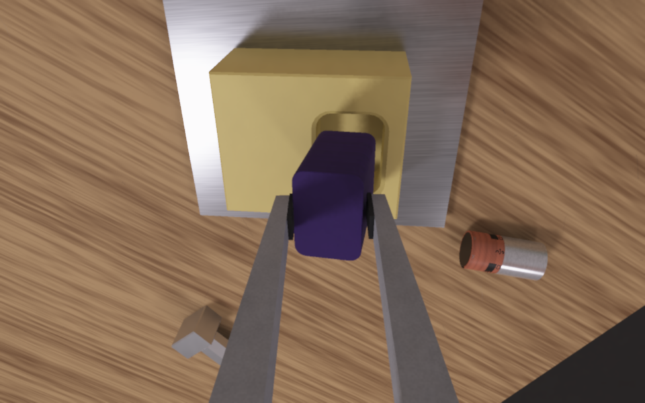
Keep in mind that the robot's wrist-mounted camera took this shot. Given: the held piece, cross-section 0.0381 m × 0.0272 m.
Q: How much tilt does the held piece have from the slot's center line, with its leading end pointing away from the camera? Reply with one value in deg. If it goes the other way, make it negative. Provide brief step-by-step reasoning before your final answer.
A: If it were straight, the held piece would be seen about 28° from end-on
It's seen about 25° from end-on
Its rear end leans 28 - 25 = 3° nearer to the camera, so its leading end points further from the camera
=> 3
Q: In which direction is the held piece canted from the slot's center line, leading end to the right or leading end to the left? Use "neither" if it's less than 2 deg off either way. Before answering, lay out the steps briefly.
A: Leading end at x=345, y=169
30 mm back along its center line: x=334, y=198
If it were straight, that would be at x=342, y=203
The difference has a component of 7.8 px to the left
At about 2.4 px/mm, that's 7.8 / 2.4 = 3.2 mm
Its rear end leans asin(3.2 / 30) = 6° that way, so its leading end points to the right
=> Right
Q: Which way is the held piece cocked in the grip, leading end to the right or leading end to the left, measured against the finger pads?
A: Right
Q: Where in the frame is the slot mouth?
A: x=349, y=157
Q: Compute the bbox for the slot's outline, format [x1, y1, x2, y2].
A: [315, 114, 386, 197]
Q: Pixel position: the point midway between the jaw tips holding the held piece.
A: x=330, y=203
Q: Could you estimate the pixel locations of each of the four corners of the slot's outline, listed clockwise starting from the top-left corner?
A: x=315, y=114, x=386, y=116, x=380, y=197, x=316, y=194
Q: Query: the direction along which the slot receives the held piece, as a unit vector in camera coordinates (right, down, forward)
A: [0.09, -0.53, 0.85]
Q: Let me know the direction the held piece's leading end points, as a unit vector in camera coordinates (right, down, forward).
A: [0.20, -0.46, 0.87]
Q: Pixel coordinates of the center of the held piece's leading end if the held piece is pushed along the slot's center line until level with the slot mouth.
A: x=347, y=156
